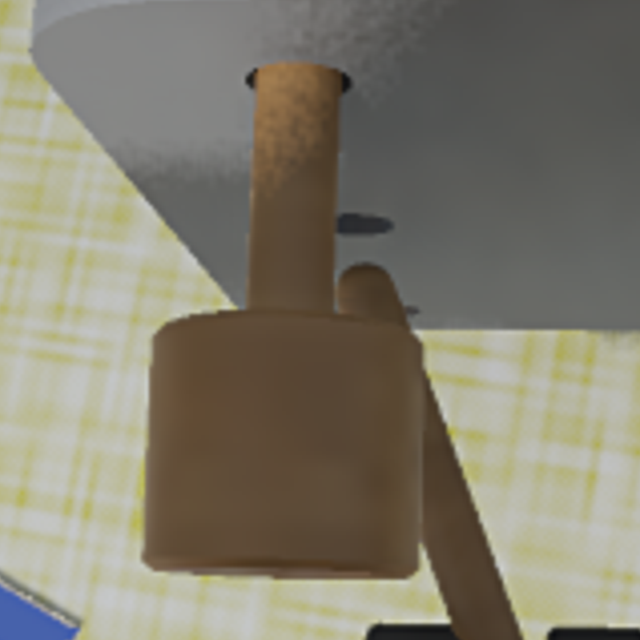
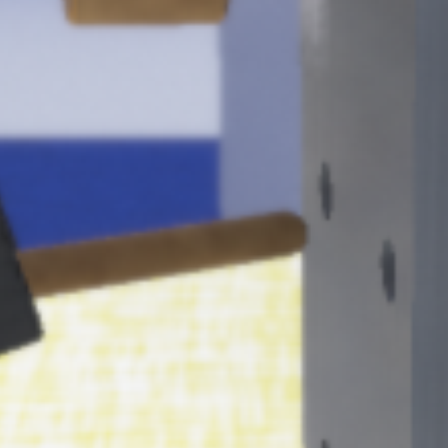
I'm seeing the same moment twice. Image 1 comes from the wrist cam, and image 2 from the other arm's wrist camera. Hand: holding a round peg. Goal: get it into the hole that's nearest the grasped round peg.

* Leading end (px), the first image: (354, 265)
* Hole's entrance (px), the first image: (355, 225)
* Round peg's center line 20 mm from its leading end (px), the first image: (436, 490)
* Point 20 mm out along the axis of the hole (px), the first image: (347, 470)
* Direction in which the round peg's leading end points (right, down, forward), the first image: [-0.34, -0.93, 0.14]
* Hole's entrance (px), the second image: (325, 191)
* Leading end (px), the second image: (304, 230)
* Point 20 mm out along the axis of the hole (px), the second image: (140, 198)
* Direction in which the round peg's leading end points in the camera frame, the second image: [0.78, -0.15, 0.61]
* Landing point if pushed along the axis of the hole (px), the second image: (325, 229)
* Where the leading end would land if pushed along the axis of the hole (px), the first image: (355, 239)

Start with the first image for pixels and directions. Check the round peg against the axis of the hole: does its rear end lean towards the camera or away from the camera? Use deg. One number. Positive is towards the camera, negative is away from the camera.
2.2

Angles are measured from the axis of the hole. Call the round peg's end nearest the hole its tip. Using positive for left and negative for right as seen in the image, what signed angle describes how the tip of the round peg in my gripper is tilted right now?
20.9°

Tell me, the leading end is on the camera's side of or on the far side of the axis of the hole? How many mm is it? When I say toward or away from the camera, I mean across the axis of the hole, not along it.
4.5 mm to the far side
